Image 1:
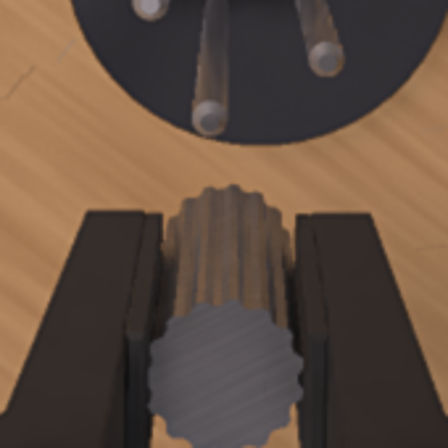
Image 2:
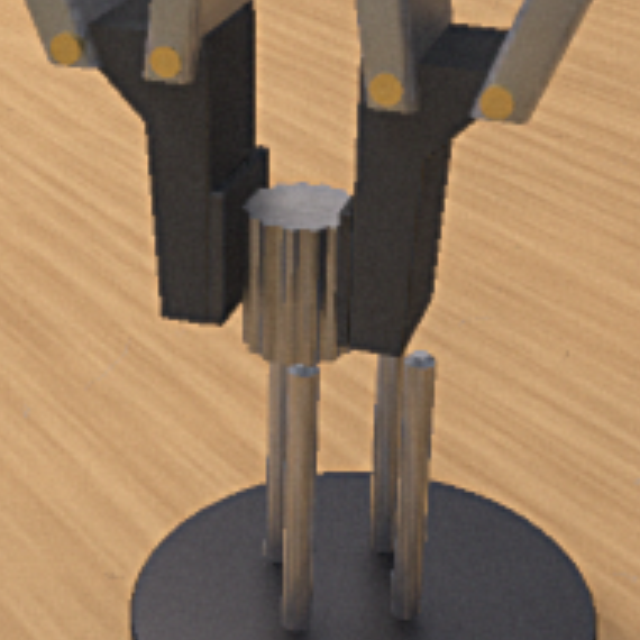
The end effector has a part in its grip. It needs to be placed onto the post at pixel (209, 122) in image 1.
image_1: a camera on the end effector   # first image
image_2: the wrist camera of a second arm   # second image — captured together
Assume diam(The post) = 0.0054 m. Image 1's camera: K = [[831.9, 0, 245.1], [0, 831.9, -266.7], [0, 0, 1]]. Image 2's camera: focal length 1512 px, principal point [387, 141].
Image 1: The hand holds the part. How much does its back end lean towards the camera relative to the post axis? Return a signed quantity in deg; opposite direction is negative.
-1
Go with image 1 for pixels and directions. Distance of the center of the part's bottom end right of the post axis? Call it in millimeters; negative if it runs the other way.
+3
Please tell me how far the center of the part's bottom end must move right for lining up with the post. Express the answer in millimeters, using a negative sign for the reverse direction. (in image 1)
-3
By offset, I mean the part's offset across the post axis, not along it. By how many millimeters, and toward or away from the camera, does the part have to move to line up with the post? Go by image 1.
12 mm toward the camera.
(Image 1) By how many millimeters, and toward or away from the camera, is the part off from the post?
12 mm away from the camera.
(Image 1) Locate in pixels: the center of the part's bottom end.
[226, 247]
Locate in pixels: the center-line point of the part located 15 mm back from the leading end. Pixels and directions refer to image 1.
[225, 327]
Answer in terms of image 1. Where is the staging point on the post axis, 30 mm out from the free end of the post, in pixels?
[201, 245]
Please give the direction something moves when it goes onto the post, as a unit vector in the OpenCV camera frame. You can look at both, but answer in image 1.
[-0.01, 0.00, 1.00]
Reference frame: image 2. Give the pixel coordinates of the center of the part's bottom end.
[299, 337]
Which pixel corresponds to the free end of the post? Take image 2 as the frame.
[304, 362]
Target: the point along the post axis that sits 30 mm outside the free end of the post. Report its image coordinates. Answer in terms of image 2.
[309, 194]
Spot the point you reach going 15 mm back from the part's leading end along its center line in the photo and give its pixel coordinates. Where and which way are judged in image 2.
[301, 250]
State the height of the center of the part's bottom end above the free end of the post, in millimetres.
11
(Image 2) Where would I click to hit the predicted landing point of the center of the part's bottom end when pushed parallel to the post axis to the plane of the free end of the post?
[298, 399]
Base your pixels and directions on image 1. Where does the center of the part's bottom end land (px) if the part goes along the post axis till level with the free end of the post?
[227, 202]
